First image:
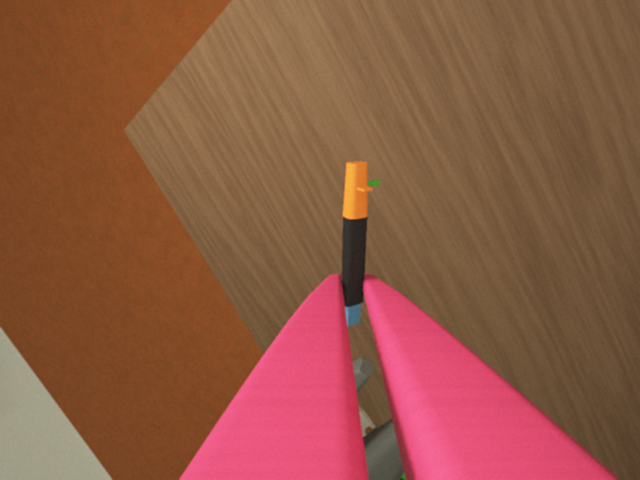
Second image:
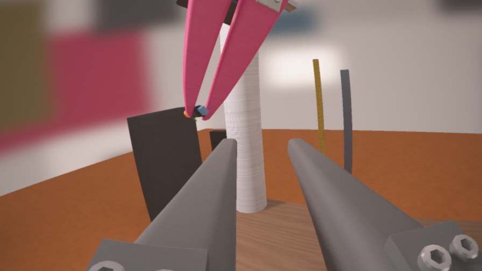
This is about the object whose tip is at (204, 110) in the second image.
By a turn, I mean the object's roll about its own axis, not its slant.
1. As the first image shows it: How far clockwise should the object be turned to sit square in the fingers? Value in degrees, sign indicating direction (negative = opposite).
30
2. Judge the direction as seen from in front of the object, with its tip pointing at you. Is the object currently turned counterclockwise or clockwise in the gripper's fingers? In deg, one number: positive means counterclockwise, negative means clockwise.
-30
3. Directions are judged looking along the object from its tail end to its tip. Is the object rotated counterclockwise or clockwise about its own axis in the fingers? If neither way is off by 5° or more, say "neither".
counterclockwise
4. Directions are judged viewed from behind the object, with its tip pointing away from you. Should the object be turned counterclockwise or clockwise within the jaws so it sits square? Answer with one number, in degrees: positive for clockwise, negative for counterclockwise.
30
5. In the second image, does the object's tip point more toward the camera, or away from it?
toward
